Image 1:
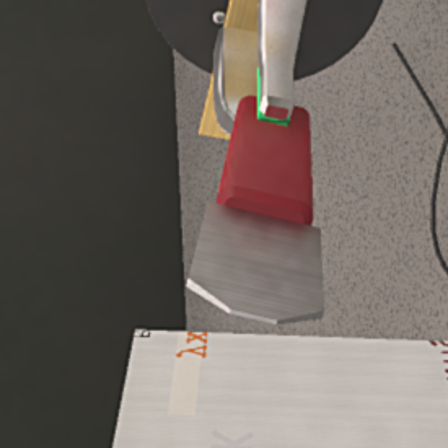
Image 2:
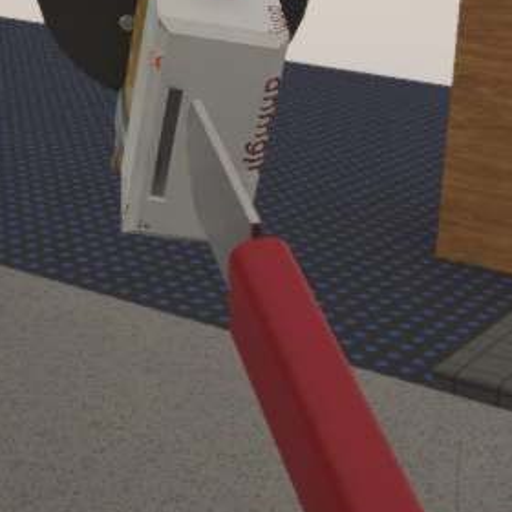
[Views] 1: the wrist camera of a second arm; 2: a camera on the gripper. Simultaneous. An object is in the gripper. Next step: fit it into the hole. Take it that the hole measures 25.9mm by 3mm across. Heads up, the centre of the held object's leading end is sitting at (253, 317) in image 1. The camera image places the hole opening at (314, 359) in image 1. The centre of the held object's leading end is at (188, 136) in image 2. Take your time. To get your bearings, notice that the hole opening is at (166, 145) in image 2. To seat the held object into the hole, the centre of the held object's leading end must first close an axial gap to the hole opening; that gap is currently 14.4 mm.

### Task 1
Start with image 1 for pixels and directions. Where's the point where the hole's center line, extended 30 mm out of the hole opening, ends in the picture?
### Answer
(310, 259)
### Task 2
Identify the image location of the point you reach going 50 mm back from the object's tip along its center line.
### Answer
(262, 219)
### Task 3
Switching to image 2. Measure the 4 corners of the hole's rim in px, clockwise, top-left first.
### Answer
(169, 89), (183, 91), (163, 199), (150, 197)
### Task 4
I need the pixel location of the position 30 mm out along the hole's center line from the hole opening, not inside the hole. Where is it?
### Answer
(172, 215)
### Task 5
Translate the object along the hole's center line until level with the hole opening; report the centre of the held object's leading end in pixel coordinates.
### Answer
(184, 105)
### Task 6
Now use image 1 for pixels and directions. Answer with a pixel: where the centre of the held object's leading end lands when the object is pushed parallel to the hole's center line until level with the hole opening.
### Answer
(251, 369)
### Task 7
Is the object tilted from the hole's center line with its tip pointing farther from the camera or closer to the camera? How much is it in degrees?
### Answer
Closer, 10 deg
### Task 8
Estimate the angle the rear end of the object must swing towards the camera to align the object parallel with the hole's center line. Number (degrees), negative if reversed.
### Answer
10
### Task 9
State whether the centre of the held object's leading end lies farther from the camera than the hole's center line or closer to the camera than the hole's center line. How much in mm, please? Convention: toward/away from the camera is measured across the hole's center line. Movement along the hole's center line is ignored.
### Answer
Farther, 2 mm
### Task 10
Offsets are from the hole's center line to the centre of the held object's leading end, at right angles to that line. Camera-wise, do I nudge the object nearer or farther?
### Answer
nearer
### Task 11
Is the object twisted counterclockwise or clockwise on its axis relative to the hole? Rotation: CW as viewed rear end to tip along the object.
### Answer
Counterclockwise
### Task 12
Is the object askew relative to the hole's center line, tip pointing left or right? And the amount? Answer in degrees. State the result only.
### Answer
Left, 1 deg
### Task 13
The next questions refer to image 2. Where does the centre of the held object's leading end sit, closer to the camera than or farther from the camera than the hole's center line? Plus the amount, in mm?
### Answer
Closer, 9 mm
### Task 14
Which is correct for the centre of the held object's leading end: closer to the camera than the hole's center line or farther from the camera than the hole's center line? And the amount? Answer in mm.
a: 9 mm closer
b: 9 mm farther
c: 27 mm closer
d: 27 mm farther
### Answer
a
